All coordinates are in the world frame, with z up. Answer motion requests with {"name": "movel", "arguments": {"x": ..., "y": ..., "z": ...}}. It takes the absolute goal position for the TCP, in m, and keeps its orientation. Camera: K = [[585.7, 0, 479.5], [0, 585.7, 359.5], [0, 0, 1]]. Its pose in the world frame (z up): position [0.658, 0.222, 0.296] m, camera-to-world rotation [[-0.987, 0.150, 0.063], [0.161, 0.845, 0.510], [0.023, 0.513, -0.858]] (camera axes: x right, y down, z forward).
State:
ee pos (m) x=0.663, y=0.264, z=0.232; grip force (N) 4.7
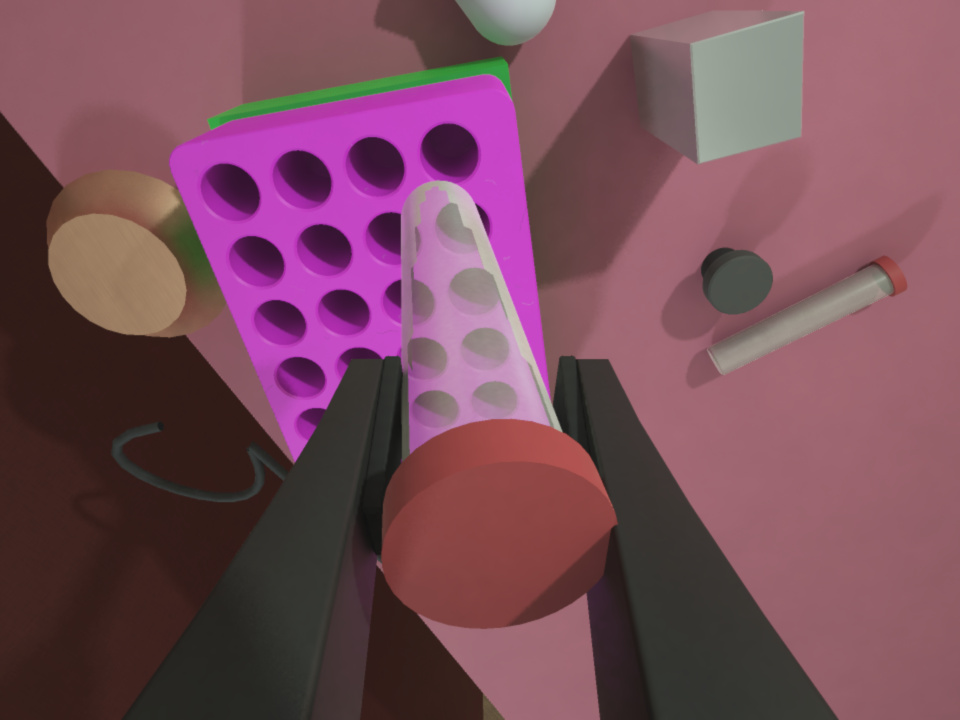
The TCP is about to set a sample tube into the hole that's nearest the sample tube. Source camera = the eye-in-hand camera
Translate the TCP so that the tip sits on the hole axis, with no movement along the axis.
{"name": "movel", "arguments": {"x": 0.662, "y": 0.264, "z": 0.232}}
